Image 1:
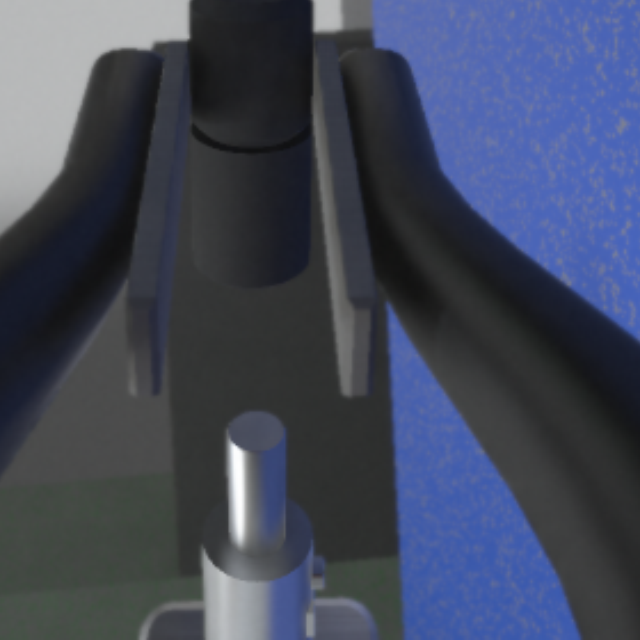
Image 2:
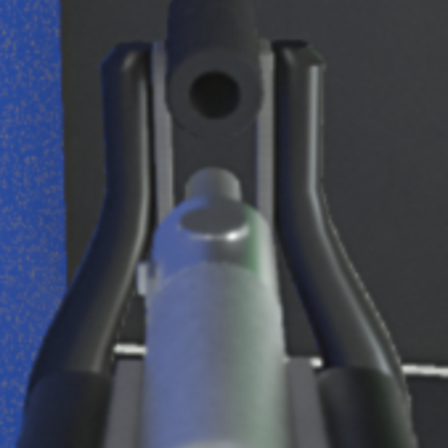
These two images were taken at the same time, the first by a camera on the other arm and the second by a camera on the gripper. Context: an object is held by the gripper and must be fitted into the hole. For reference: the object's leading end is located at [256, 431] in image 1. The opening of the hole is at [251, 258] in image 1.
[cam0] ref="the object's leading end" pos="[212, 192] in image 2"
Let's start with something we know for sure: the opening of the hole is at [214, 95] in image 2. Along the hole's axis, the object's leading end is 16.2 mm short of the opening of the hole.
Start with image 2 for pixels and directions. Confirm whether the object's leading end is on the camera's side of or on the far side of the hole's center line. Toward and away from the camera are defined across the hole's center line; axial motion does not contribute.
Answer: far side

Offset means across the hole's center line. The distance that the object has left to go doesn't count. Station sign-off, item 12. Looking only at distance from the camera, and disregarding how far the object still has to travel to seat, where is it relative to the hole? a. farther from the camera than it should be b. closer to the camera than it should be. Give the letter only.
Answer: a

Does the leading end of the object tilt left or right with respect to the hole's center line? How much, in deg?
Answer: 1 deg right

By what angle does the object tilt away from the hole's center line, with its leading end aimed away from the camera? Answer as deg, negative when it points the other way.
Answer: +3

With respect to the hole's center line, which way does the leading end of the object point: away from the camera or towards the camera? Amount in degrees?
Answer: 3 deg away
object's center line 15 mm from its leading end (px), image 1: [257, 555]
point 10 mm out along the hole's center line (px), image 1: [251, 351]
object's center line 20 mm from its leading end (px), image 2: [214, 292]
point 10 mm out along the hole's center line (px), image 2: [216, 134]
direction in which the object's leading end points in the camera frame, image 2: [-0.01, -0.48, 0.88]
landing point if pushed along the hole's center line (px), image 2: [210, 123]
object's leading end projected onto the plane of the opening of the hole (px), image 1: [256, 278]
